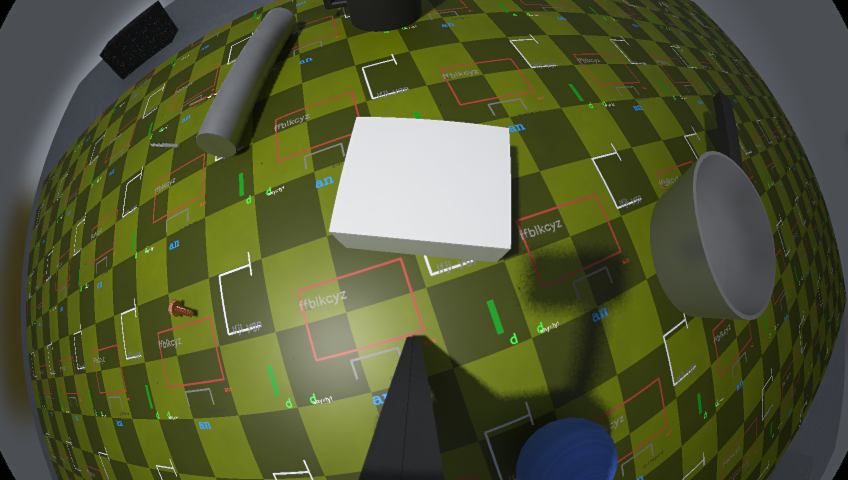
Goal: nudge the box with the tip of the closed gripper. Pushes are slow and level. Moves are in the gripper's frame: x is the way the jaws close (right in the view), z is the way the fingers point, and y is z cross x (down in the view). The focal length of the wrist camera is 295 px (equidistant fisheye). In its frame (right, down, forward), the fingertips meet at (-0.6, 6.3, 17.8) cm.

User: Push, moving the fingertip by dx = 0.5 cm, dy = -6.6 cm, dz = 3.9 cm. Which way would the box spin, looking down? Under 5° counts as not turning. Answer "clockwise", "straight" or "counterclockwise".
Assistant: straight

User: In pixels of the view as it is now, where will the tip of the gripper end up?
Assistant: (421, 224)

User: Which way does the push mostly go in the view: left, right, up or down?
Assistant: up
